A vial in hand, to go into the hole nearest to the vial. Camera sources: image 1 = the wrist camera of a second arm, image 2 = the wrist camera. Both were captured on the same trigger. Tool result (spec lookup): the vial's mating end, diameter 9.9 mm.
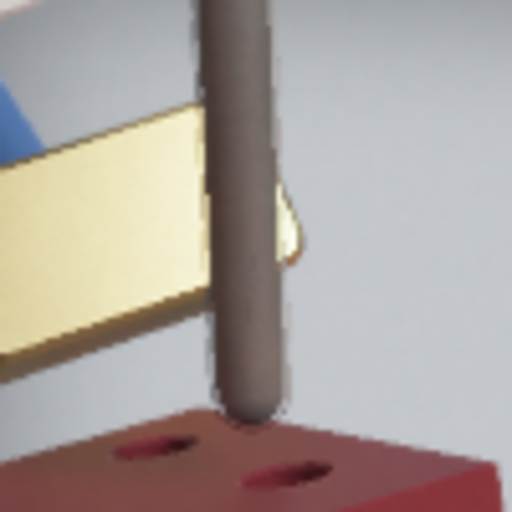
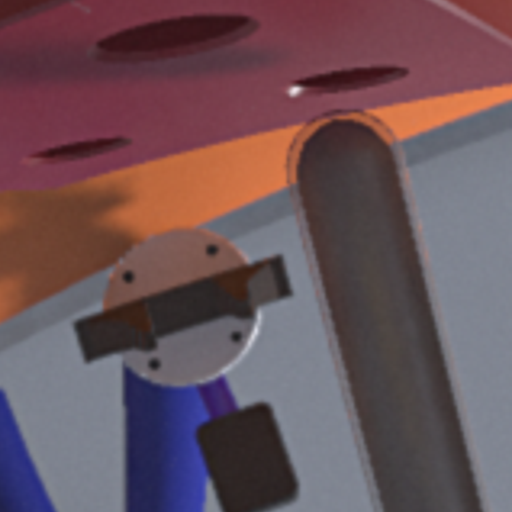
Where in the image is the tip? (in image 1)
[252, 430]
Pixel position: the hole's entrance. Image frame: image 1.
[284, 475]
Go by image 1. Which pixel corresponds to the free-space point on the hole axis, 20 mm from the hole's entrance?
[260, 310]
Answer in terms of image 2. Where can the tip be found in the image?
[331, 112]
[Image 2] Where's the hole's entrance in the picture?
[346, 80]
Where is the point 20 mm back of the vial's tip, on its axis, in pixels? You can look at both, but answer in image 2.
[388, 338]
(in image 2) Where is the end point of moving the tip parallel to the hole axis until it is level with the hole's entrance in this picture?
[325, 66]
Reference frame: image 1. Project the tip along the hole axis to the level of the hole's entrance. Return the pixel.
[257, 463]
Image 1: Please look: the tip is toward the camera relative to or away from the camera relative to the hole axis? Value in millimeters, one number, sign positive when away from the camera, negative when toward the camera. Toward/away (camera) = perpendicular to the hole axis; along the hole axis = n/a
8.3
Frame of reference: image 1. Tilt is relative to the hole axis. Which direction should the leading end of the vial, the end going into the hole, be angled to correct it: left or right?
right
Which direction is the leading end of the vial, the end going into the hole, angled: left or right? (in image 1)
left
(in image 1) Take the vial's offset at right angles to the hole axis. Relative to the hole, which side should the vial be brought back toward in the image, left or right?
Right
